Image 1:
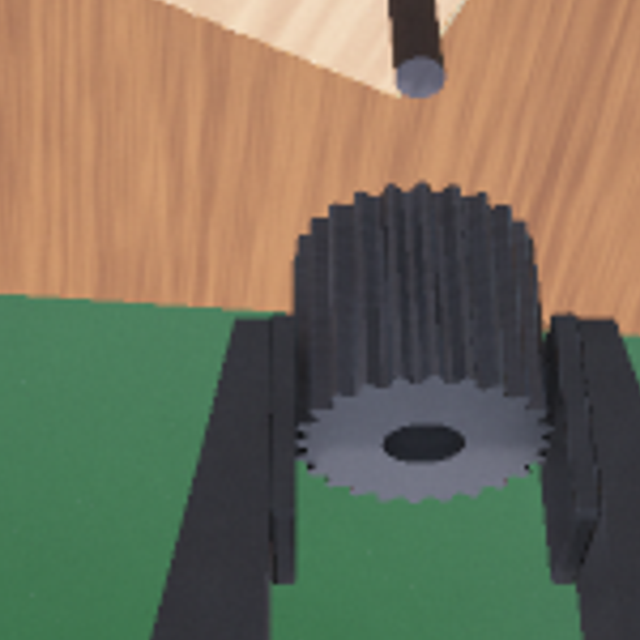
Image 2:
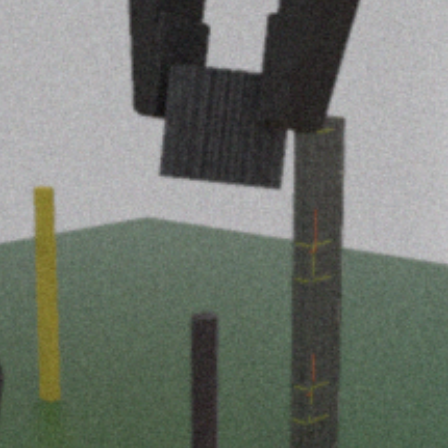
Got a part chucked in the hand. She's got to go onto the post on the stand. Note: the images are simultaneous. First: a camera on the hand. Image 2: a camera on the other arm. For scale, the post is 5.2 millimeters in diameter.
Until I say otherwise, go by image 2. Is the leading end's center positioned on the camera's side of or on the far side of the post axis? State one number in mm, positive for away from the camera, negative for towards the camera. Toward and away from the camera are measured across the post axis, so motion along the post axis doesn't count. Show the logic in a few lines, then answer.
Image 2: leading end at (219, 183), post at (204, 315)
Image 1: leading end at (413, 256), post at (420, 78)
Let g be the gap along the axis, d the offset away from image 2's camera, and s the offset to the right in image 2
s ≈ 2.8 mm
In image 2 it looks 23.8 mm out along the axis: 0.97 g + 0.25 d = 23.8
In image 1 it looks 16.1 mm out along the axis: 0.61 g + 0.7 d + 0.37 s = 16.1
Solving: g = 24.5 mm, d = 0.2 mm
Answer: 0.2

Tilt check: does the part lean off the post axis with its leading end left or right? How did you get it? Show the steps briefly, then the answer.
Leading end at (219, 183)
10 mm back along its center line: (226, 127)
If it were straight, that would be at (219, 127)
The difference has a component of 6.3 px right
At about 5.64 px/mm, that's 6.3 / 5.64 = 1.1 mm
Its rear end leans asin(1.1 / 10) = 6° that way, so its leading end points left
Answer: left

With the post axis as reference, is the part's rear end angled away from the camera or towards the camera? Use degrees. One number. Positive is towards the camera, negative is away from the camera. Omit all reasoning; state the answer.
-8

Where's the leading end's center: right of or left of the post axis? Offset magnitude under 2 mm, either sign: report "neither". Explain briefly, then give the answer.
Leading end at (219, 183), post at (204, 315)
Gap along the axis ≈ 24.5 mm
Pushed straight on, it lands at (219, 315)
Its miss has a component of 15.3 px right
Scale that way ≈ 5.48 px/mm
Offset = 15.3 / 5.48 = 2.8 mm
Answer: right
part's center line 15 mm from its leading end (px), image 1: (421, 398)
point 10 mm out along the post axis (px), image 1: (426, 140)
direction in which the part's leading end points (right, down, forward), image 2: [-0.11, 0.99, 0.06]
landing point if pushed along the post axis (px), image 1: (398, 93)
